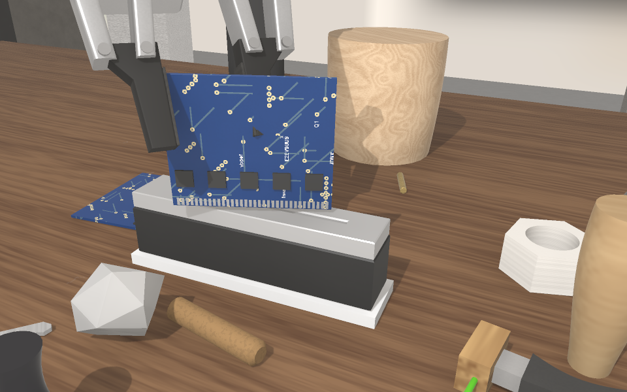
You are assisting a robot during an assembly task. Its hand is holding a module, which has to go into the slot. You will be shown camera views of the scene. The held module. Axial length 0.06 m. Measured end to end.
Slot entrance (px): (272, 207)
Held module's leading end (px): (252, 206)
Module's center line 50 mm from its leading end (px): (248, 98)
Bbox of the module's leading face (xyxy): [176, 203, 328, 209]
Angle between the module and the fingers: 32°
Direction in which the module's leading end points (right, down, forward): [-0.02, 0.87, 0.48]
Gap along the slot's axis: 2.4 mm
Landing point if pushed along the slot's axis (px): (252, 211)
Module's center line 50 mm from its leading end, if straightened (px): (248, 96)
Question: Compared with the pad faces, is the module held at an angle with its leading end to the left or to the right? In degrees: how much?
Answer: Right, 3°
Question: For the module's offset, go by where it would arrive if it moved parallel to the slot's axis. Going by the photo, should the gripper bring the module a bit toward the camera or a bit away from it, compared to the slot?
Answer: A bit away from the camera, 3.7 mm.
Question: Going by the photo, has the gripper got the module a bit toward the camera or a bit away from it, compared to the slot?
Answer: A bit toward the camera, 3.7 mm.
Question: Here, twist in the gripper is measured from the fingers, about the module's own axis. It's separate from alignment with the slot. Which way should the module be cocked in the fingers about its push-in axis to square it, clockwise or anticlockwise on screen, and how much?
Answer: anticlockwise, 29°
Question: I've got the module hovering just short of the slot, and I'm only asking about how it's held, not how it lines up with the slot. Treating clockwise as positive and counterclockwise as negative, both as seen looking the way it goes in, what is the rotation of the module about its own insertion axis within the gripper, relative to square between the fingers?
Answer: 29°
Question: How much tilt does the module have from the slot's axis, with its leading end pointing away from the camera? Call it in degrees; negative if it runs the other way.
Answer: 4
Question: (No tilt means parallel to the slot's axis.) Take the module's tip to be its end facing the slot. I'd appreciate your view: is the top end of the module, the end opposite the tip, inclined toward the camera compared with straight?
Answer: Yes
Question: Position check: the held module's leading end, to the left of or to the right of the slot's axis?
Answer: Left
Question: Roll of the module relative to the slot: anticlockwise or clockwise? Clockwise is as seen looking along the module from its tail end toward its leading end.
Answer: Anticlockwise
